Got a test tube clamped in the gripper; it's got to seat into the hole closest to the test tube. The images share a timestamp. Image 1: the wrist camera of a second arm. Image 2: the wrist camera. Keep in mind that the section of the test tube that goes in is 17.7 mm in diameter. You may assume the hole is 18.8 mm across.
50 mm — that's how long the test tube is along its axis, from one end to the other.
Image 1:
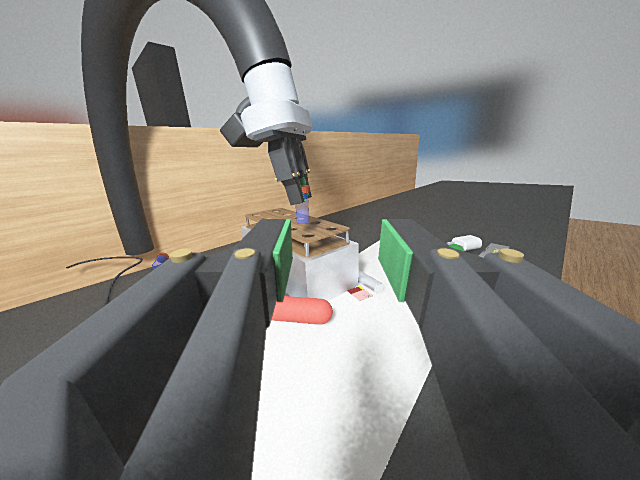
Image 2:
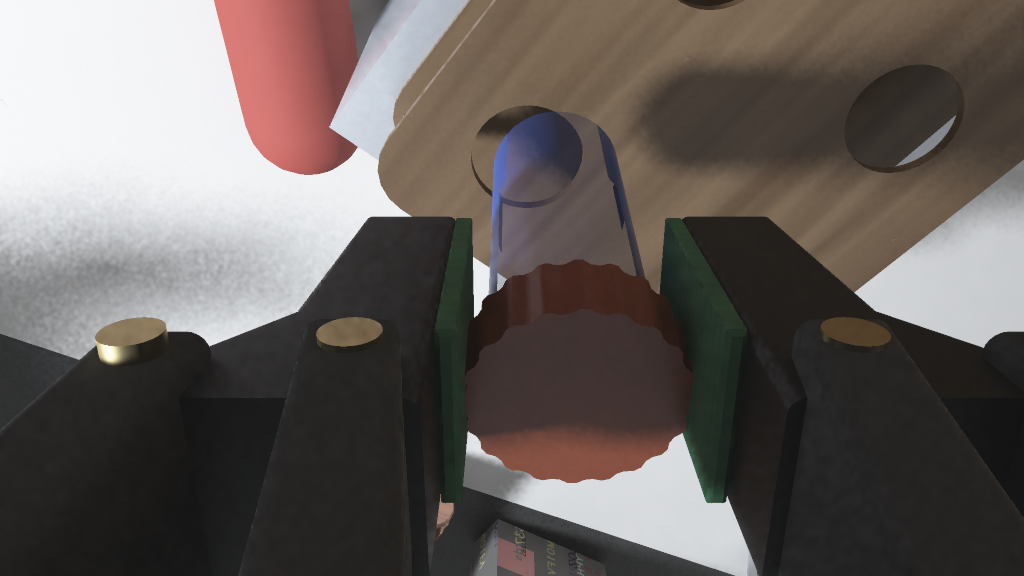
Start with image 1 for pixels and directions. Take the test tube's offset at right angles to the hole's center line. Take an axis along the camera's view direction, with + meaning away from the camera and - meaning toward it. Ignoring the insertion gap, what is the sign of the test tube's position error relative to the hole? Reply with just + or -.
+
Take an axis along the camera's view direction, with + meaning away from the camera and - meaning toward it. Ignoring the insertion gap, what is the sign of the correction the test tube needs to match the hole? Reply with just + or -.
-
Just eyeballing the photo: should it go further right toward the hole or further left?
It should go further right.
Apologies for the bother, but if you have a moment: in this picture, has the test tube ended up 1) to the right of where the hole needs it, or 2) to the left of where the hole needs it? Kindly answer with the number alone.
2
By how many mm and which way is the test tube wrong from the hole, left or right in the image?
5.7 mm left
